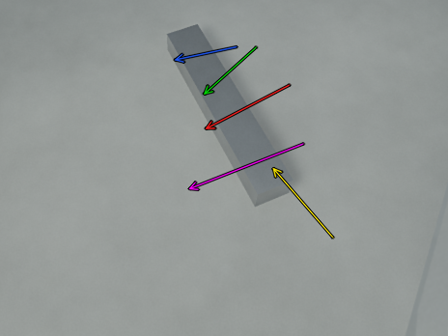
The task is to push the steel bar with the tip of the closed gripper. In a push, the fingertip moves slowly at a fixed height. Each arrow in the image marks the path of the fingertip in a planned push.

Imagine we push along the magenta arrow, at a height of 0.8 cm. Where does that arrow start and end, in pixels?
From (303, 143) to (189, 188)

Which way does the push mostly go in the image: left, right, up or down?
left

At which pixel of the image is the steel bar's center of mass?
(223, 108)

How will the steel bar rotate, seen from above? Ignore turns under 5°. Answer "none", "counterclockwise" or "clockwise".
clockwise
